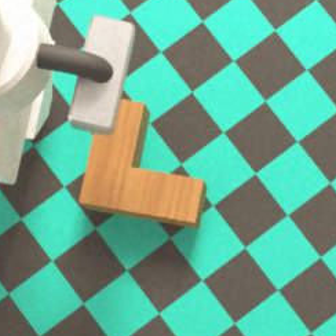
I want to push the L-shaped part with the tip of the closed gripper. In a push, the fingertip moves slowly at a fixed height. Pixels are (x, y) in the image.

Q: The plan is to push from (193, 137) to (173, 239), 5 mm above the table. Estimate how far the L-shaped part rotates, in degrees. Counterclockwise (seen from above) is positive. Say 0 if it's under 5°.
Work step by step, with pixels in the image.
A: In the image, it goes mostly down.
The center of mass is at (135, 173).
The push's line passes right of the center of mass.
Pushing down, right of the center of mass, turns it clockwise.
Answer: -55
